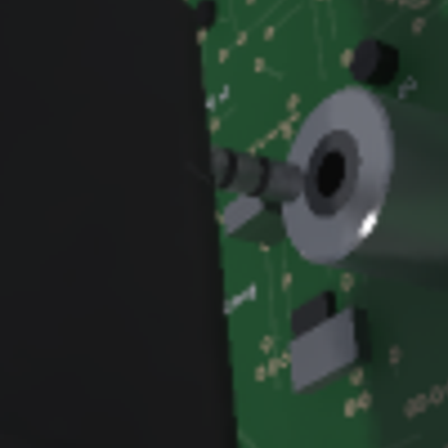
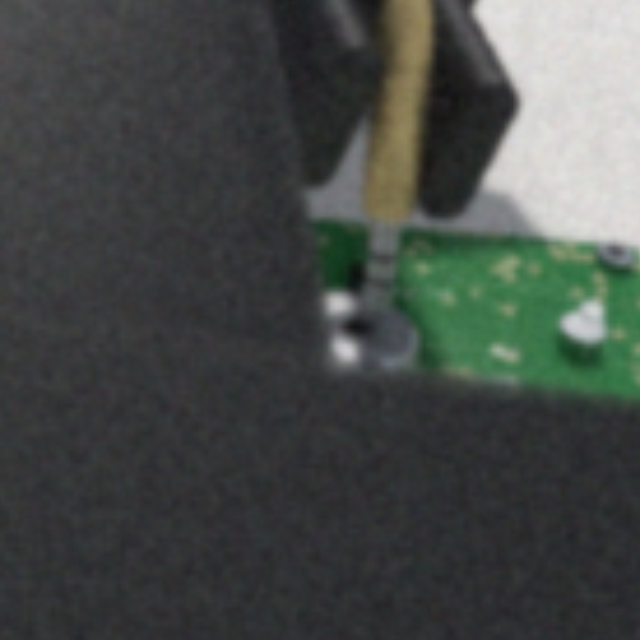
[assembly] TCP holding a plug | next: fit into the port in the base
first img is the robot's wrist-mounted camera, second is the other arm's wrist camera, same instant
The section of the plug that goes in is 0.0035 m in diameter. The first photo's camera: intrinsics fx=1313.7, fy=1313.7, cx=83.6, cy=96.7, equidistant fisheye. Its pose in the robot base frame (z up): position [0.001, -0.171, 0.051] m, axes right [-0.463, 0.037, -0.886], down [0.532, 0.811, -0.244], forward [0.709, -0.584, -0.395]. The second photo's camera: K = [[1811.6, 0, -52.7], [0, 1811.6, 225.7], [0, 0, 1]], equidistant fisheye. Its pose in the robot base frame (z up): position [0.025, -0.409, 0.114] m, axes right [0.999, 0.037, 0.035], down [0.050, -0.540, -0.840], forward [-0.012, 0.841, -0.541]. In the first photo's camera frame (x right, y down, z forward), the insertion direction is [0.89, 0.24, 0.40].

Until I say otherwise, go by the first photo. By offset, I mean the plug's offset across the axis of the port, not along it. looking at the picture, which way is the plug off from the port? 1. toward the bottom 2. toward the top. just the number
1

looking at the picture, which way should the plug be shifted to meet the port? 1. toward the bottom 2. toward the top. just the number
2

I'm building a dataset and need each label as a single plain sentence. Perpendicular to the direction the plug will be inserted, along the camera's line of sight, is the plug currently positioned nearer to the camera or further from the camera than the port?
It is positioned further from the camera.

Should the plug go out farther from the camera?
No

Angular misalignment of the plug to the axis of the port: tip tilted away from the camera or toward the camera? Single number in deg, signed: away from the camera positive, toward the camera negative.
5
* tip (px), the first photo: x=295, y=185
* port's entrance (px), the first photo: x=331, y=173
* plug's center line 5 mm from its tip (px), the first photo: x=250, y=175
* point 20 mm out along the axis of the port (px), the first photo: x=127, y=118
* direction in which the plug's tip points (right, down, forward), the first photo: [0.85, 0.21, 0.48]
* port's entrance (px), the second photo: x=357, y=327
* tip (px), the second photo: x=376, y=310
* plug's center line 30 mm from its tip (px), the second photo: x=399, y=86
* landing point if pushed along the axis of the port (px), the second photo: x=373, y=325
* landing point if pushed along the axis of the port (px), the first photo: x=318, y=190

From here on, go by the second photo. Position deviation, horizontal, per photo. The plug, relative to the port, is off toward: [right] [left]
Right

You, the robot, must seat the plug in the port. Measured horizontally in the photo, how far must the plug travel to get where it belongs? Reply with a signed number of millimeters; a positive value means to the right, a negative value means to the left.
-2 mm

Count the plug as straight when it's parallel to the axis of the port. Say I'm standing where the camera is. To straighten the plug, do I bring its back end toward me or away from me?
Toward

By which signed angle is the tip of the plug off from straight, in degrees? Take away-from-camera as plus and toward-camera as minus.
-4°
